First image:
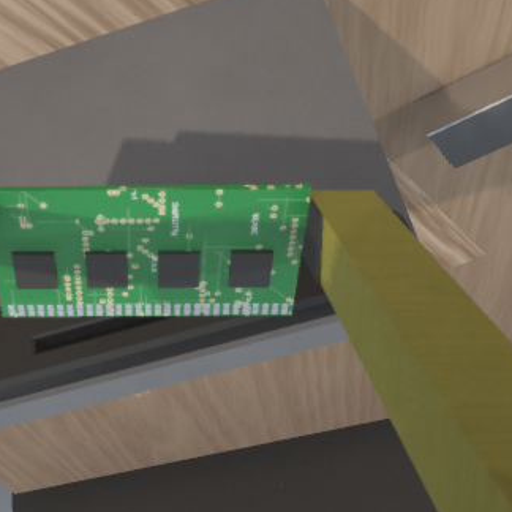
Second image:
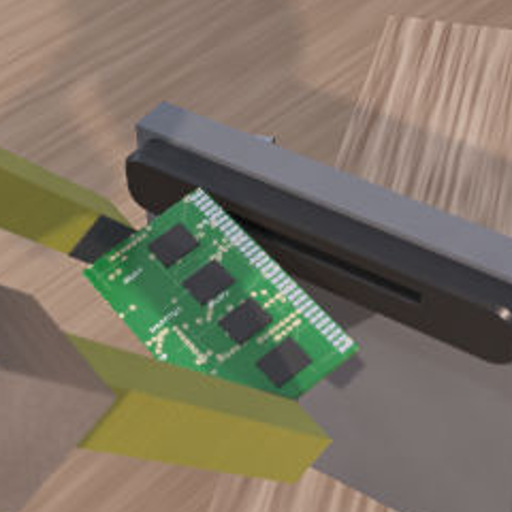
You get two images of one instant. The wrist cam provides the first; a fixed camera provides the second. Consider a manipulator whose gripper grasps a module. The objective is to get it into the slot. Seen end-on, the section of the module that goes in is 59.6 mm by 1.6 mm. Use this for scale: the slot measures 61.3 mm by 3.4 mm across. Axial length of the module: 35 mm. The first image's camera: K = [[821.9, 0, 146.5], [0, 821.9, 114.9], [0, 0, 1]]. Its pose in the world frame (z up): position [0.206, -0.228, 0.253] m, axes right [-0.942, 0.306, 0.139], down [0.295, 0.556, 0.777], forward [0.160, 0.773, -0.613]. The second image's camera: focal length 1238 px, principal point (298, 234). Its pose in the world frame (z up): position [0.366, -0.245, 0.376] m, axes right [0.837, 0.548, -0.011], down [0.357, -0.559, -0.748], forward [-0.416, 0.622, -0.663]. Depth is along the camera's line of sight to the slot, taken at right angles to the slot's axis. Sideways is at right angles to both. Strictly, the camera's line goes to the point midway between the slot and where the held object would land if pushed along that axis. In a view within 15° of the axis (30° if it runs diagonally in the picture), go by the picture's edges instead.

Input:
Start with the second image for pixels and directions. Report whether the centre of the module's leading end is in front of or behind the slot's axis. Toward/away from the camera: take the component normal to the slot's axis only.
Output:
In front
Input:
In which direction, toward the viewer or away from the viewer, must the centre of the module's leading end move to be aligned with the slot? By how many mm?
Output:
Away, 4.8 mm
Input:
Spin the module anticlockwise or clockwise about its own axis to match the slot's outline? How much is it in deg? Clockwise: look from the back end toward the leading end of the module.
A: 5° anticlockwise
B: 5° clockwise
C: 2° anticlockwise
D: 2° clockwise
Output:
A
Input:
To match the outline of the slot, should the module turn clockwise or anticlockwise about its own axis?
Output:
Anticlockwise
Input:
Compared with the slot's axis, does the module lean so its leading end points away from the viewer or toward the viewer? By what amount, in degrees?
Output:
Toward, 22°
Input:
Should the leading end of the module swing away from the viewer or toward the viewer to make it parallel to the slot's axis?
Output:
Away
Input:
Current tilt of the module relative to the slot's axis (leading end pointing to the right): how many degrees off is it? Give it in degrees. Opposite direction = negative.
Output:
9
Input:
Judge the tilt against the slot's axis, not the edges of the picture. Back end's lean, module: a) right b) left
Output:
b
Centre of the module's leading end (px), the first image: (147, 313)
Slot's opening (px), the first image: (159, 311)
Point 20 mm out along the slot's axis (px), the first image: (131, 274)
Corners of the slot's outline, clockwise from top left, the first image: (33, 338), (290, 267), (294, 281), (34, 352)
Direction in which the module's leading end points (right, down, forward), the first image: [0.00, 0.79, 0.61]
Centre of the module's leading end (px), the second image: (276, 264)
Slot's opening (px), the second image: (307, 251)
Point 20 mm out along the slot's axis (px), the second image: (260, 300)
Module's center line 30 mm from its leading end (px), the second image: (172, 341)
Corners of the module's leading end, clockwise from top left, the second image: (202, 189), (356, 343), (357, 346), (203, 192)
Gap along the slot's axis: 12.8 mm
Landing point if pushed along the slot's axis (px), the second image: (306, 233)
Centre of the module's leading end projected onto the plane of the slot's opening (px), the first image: (165, 335)
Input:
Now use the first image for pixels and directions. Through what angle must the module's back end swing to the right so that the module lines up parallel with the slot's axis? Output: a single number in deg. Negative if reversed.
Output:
-17
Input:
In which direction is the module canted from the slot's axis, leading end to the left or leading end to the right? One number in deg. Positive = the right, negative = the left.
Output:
-17
